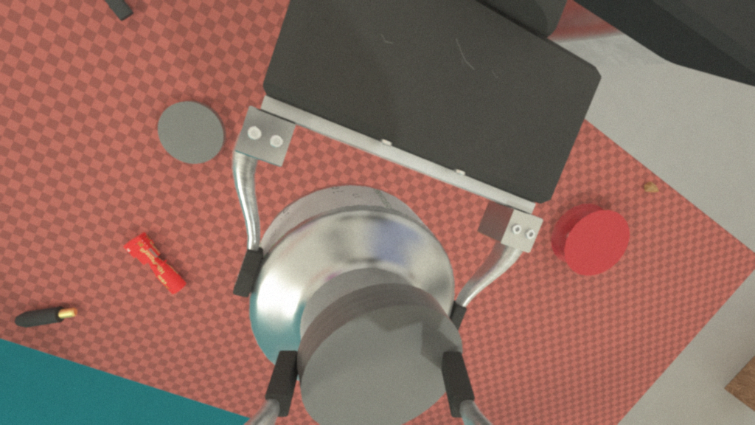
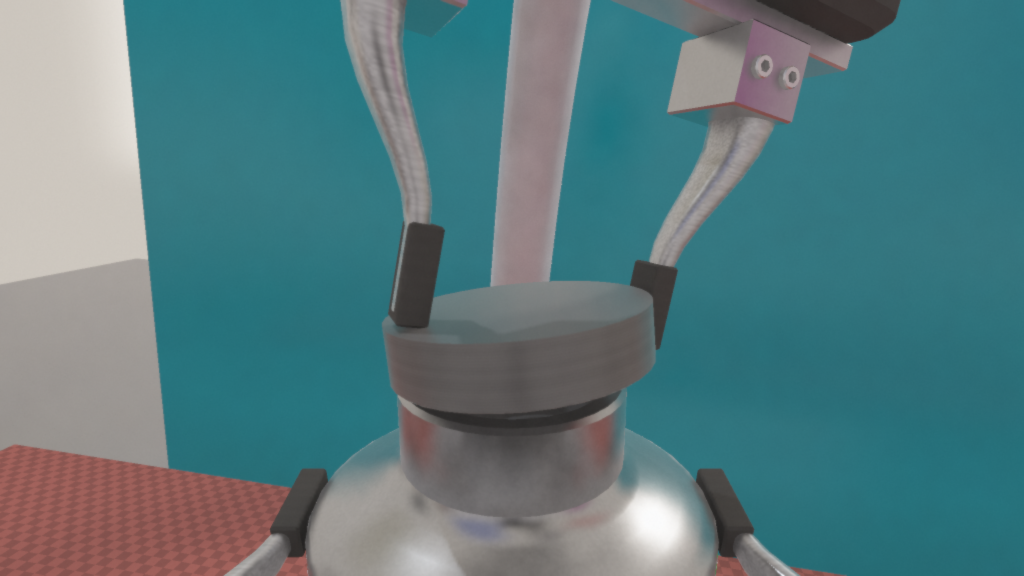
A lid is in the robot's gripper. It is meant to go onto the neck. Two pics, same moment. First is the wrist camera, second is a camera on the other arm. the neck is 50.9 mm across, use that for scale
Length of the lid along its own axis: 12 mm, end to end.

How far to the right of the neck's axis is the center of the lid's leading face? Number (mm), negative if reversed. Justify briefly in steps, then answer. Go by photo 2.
Leading end at (521, 360), neck at (512, 376)
Gap along the axis ≈ 5.9 mm
Pushed straight on, it lands at (521, 386)
Its miss has a component of 9.8 px right
Scale that way ≈ 4.55 px/mm
Offset = 9.8 / 4.55 = 2.2 mm
Answer: 2.2
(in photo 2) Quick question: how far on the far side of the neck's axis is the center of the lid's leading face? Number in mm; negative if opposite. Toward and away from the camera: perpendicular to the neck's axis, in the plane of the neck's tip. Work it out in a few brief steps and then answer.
Photo 2: leading end at (521, 360), neck at (512, 376)
Photo 1: leading end at (375, 348), neck at (371, 351)
Let g be the gap along the axis, d the offset away from photo 2's camera, and s the offset to the right in photo 2
s ≈ 2.2 mm
In photo 2 it looks 3.3 mm out along the axis: 0.92 g + 0.38 d = 3.3
In photo 1 it looks 1.7 mm across the axis (right is positive): -0.6 d - 0.8 s = 1.7
Solving: g = 6.0 mm, d = -5.8 mm
Answer: -5.8
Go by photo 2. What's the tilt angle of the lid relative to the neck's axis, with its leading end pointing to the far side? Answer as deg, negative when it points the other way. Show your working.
If it were straight, the lid would be seen about 69° from end-on
It's seen about 72° from end-on
Its tail end leans 72 - 69 = 3° to the far side, so its leading end points to the near side
Answer: -3
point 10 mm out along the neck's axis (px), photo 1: (377, 370)
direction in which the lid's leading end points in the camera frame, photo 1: [-0.28, -0.41, 0.86]
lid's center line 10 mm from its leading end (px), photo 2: (517, 314)
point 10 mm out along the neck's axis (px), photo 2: (511, 333)
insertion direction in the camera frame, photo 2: [0.00, 0.97, 0.22]
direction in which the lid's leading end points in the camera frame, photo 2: [0.10, 0.98, 0.17]
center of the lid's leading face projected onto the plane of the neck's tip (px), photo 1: (372, 337)
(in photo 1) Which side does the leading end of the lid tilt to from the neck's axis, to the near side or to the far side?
near side
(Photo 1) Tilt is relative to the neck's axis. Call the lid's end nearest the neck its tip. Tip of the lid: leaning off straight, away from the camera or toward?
Toward
